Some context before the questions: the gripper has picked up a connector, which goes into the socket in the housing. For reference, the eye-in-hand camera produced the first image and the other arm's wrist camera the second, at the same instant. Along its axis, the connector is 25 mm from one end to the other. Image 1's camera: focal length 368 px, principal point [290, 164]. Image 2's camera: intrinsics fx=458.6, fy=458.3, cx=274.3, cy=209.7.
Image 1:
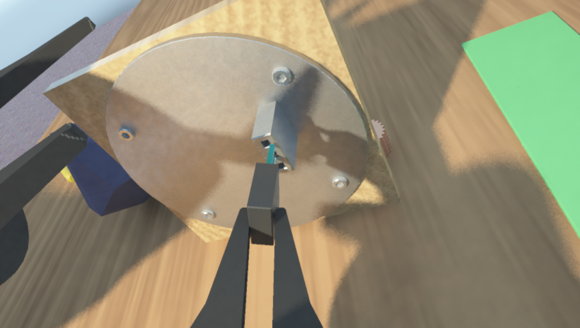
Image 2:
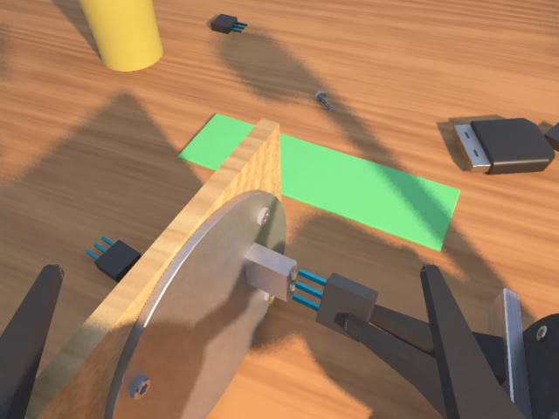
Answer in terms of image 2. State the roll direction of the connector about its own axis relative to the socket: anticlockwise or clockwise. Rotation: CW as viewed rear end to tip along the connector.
clockwise
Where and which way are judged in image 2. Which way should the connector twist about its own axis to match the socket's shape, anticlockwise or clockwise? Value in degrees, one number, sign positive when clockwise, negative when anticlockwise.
-25
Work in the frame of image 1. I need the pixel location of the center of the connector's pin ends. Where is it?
[272, 158]
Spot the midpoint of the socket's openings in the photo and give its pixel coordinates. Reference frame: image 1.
[273, 155]
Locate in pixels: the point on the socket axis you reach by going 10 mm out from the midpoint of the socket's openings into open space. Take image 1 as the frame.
[270, 179]
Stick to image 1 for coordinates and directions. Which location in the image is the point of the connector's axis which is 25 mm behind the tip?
[261, 226]
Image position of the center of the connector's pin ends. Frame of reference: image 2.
[296, 284]
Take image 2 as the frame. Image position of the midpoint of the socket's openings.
[292, 282]
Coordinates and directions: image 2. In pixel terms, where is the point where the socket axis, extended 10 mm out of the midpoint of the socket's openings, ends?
[319, 295]
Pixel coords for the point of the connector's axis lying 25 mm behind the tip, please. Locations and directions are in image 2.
[367, 317]
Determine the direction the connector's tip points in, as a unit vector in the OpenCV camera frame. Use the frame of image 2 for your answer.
[-0.87, -0.35, 0.35]
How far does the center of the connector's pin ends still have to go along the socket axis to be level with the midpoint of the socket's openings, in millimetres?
1.4 mm
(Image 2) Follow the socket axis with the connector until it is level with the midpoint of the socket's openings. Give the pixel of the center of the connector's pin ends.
[292, 282]
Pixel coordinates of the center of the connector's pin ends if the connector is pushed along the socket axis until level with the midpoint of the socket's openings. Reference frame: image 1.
[273, 155]
